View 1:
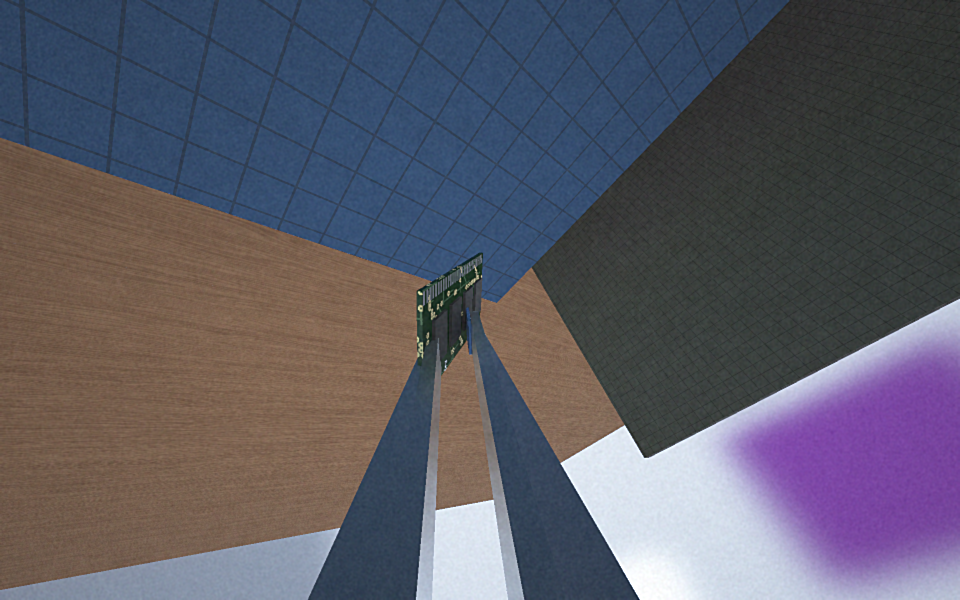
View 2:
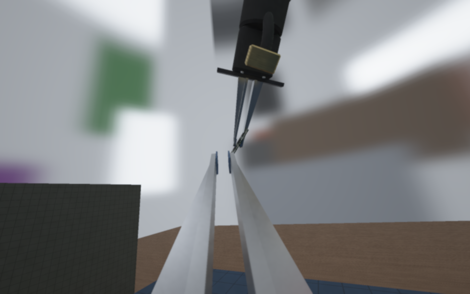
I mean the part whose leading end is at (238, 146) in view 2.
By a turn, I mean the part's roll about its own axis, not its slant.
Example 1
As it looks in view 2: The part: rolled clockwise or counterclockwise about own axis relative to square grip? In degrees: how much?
Clockwise, 20°
